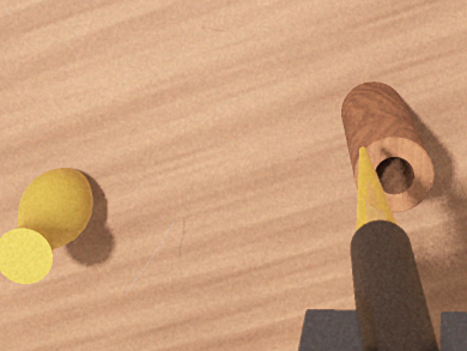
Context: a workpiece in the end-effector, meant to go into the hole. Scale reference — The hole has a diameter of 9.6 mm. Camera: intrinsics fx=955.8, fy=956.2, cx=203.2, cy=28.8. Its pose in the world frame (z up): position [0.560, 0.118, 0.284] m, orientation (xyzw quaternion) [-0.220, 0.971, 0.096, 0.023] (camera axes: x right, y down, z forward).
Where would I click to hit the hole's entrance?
(394,175)

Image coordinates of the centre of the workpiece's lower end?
(362,150)

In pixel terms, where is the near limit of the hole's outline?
(388,157)

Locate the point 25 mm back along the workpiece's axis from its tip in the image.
(369,187)

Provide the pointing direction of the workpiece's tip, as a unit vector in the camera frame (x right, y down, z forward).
[0.11, -0.15, 0.98]

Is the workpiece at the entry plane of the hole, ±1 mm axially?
No

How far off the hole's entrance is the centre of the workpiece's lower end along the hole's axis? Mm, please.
28.6 mm

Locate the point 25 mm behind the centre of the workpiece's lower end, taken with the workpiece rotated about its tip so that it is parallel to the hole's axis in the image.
(373,190)

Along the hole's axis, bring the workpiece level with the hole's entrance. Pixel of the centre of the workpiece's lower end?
(353,114)

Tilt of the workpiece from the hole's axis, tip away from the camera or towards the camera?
Away

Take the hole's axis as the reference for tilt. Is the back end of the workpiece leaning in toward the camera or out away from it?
toward

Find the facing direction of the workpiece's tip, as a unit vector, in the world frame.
[-0.04, 0.01, -1.00]

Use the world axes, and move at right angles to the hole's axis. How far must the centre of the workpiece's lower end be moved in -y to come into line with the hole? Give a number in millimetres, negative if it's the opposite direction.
-9.3

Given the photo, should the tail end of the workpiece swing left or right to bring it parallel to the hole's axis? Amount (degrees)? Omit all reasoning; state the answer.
1° right

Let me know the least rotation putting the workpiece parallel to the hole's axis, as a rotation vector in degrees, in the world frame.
[-1, -2, 0]

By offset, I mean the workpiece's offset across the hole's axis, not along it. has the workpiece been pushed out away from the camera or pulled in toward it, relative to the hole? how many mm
pulled in toward the camera, 17.4 mm

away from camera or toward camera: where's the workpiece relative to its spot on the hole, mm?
toward camera, 17.4 mm
